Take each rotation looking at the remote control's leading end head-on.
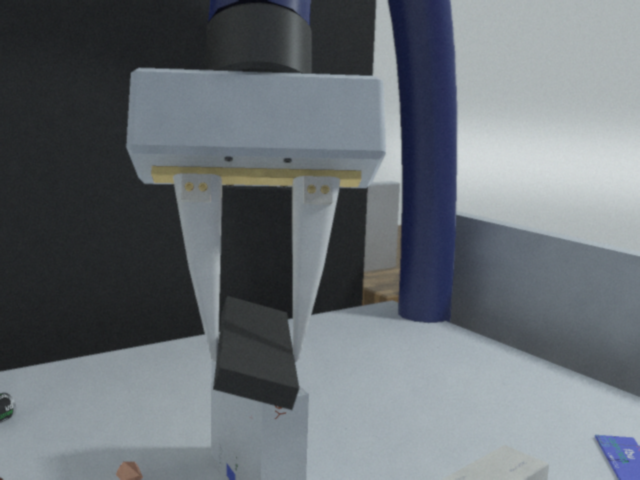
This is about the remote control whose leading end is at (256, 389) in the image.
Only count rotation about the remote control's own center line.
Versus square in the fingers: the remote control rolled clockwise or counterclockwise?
clockwise
